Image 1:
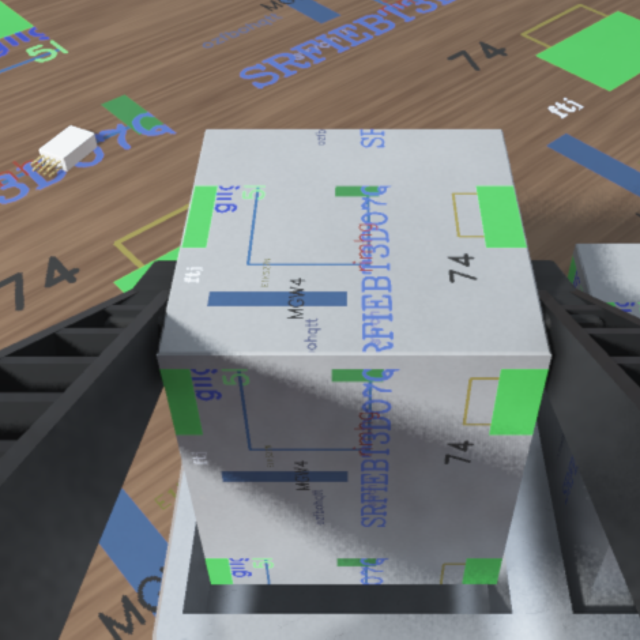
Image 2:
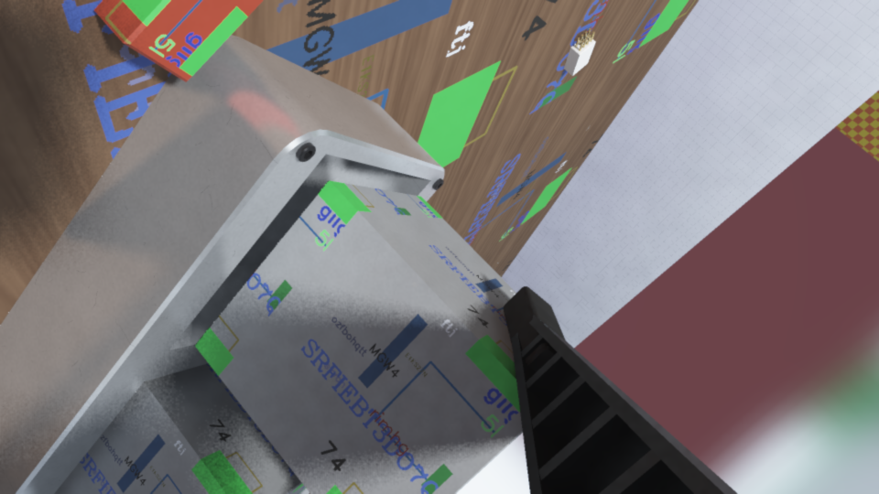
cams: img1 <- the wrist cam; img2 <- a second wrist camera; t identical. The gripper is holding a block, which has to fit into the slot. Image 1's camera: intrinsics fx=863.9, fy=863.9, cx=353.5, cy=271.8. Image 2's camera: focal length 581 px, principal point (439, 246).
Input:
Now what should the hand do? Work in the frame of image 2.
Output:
It's lined up and straight, so guide it straight in.
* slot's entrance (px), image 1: (348, 472)
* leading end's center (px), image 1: (354, 463)
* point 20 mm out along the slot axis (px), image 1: (348, 415)
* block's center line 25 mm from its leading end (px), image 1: (354, 390)
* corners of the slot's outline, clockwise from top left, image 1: (219, 361), (478, 361), (512, 614), (182, 613)
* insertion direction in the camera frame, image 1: [0.00, 0.72, 0.69]
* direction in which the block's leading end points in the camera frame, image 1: [0.00, 0.72, 0.69]
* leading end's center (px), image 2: (320, 261)
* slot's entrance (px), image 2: (317, 254)
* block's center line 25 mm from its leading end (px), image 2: (379, 327)
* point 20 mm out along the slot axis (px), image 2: (364, 306)
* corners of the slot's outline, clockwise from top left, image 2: (325, 153), (431, 180), (312, 316), (168, 350)
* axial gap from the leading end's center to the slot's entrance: 1.7 mm
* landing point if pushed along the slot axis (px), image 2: (316, 257)
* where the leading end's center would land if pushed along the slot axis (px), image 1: (354, 468)
